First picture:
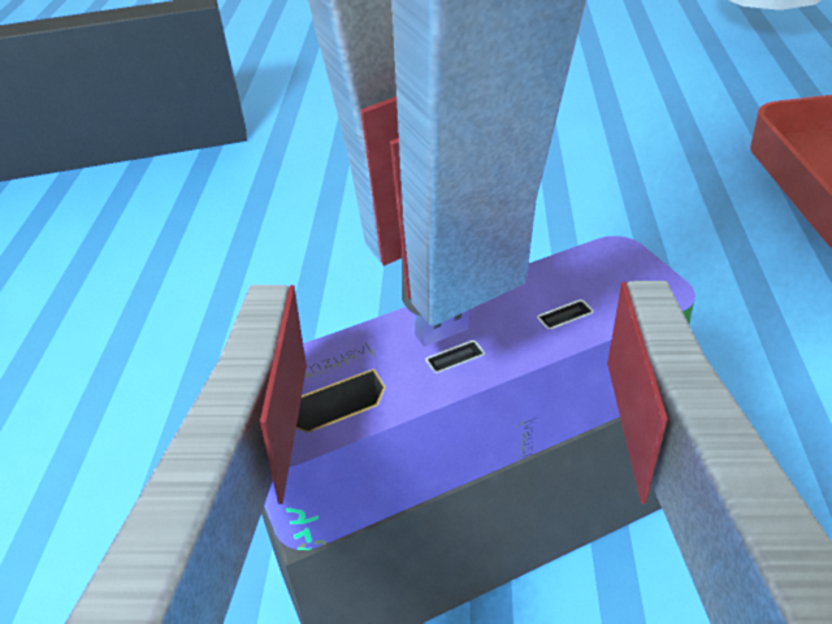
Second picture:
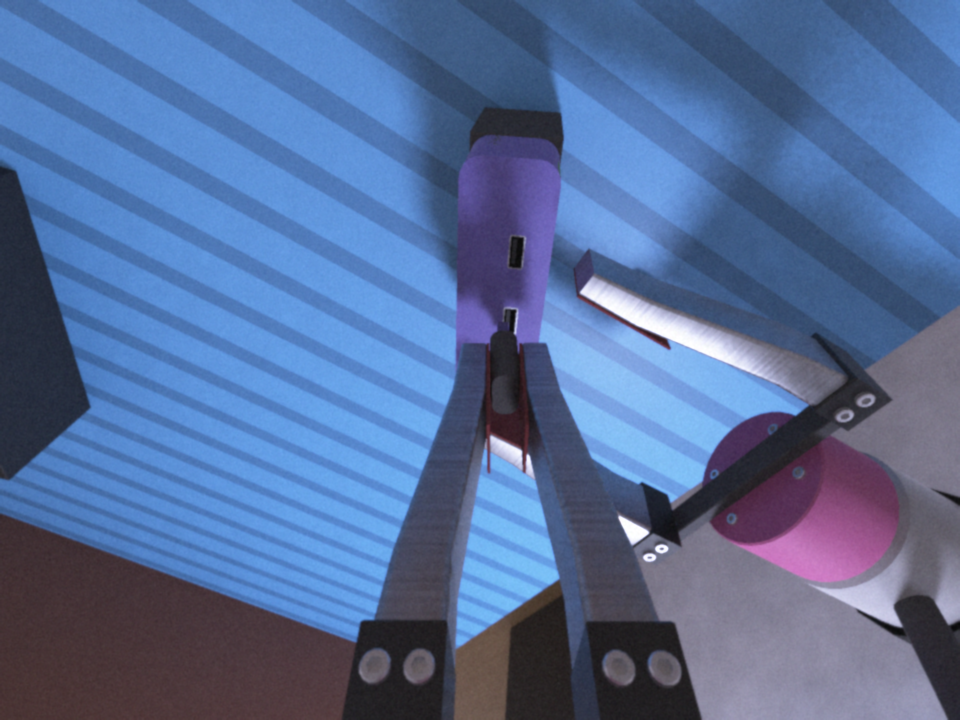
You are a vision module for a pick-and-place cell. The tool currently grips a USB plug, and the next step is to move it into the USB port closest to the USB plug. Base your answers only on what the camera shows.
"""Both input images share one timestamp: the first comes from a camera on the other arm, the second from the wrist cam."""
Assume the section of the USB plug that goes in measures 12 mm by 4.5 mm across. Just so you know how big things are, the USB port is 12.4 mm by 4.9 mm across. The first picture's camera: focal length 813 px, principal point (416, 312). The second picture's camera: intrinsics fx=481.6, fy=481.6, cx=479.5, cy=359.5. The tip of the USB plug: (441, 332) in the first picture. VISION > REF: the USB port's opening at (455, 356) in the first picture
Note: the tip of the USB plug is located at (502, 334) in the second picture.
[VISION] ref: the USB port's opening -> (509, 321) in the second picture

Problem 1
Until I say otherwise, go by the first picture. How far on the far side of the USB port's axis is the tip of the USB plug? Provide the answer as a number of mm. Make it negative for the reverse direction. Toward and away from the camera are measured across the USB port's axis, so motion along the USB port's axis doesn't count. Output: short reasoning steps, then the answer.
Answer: The first picture: leading end at (441, 332), USB port at (455, 356)
The second picture: leading end at (502, 334), USB port at (509, 321)
Let g be the gap along the axis, d the offset away from the first picture's camera, and s the offset to the right in the first picture
s ≈ -2.7 mm
In the first picture it looks 5.7 mm out along the axis: 0.72 g + 0.7 d + 0.01 s = 5.7
In the second picture it looks -2.2 mm across the axis (right is positive): -0.92 d + 0.39 s = -2.2
Solving: g = 6.7 mm, d = 1.2 mm
Final answer: 1.2

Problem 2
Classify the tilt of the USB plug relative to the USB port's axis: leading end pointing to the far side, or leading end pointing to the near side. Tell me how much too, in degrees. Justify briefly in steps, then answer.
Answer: Leading end at (441, 332)
10 mm back along its center line: (443, 300)
If it were straight, that would be at (439, 298)
The difference has a component of 2.0 px to the near side
At about 2.92 px/mm, that's 2.0 / 2.92 = 0.7 mm
Its tail end leans asin(0.7 / 10) = 4° that way, so its leading end points to the far side
Final answer: far side, 4°

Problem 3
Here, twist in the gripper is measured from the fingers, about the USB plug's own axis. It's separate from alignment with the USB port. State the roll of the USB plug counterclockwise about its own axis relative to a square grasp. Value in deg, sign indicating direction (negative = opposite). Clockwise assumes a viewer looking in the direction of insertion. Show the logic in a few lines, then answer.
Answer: Across its leading end, its midline runs from (419, 341) to (464, 323)
Square in the fingers, that would run from (419, 341) to (464, 323)
So it's rolled about 0°
Final answer: 0

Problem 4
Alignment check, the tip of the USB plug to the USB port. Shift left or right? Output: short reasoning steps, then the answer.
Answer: Leading end at (441, 332), USB port at (455, 356)
Gap along the axis ≈ 6.8 mm
Pushed straight in, it lands at (443, 353)
Its miss has a component of 11.7 px left
Scale that way ≈ 4.28 px/mm
Offset = 11.7 / 4.28 = 2.7 mm
Final answer: right

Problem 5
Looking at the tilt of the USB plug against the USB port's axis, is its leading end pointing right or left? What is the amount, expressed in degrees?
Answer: left, 5°

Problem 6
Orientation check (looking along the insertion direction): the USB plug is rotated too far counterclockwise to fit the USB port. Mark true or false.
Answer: True

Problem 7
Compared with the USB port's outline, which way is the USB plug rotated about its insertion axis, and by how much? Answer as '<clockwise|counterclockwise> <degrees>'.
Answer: counterclockwise 4
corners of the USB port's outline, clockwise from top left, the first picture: (426, 359), (473, 341), (483, 353), (435, 372)
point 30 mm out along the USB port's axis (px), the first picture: (449, 253)
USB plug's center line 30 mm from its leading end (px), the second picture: (504, 379)
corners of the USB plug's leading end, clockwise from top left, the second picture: (497, 321), (508, 321), (508, 347), (497, 347)
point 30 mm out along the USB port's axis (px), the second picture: (504, 366)
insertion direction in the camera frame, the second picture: [0.12, -0.59, 0.80]
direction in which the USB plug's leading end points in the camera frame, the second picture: [0.02, -0.57, 0.82]
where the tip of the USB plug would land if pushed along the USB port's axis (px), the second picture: (503, 325)
